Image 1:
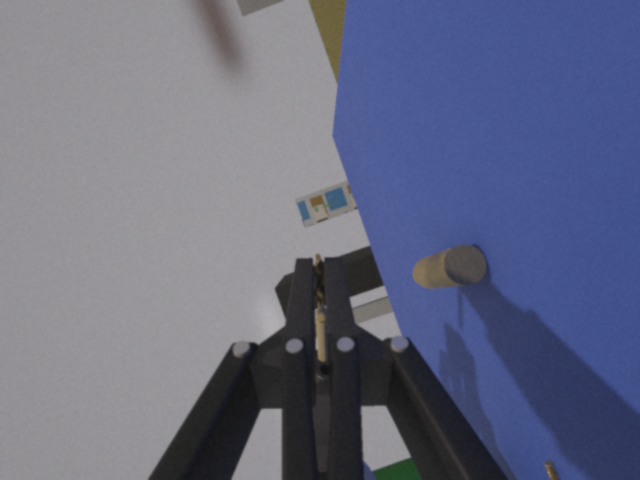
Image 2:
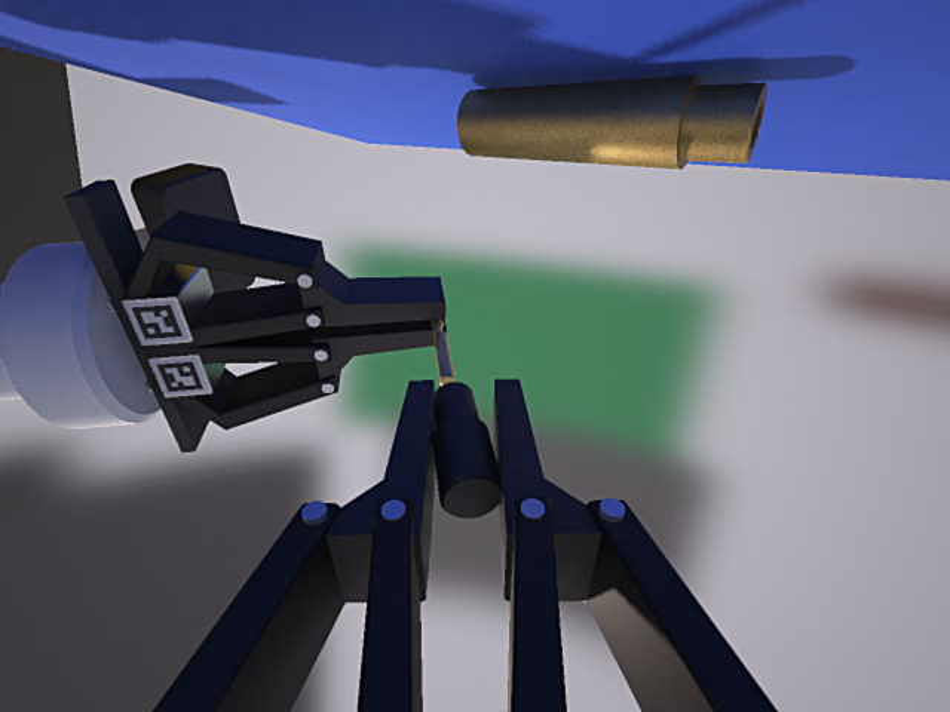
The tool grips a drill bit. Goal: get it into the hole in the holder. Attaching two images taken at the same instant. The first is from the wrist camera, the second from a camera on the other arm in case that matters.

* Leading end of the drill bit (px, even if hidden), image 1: (323,357)
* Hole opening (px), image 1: (326,368)
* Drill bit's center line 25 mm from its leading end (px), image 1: (321,322)
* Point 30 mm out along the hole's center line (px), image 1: (324,328)
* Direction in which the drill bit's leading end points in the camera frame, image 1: [0.05, 0.84, 0.55]
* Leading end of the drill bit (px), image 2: (447,381)
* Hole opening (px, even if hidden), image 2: (453,397)
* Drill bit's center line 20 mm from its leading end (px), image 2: (441,347)
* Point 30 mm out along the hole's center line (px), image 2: (442,344)
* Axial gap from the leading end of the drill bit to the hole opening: 9.7 mm
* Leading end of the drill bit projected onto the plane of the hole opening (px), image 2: (451,401)
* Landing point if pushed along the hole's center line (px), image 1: (324,369)
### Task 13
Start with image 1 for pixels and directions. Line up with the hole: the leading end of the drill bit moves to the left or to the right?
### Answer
Right
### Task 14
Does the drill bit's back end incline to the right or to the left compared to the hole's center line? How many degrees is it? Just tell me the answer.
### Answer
0°
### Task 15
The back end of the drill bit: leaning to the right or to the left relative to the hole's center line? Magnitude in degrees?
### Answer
0°
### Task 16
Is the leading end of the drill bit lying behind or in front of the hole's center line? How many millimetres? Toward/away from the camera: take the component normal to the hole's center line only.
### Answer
In front, 0.5 mm
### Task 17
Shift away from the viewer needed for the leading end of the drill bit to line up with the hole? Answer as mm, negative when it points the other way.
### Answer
0.5
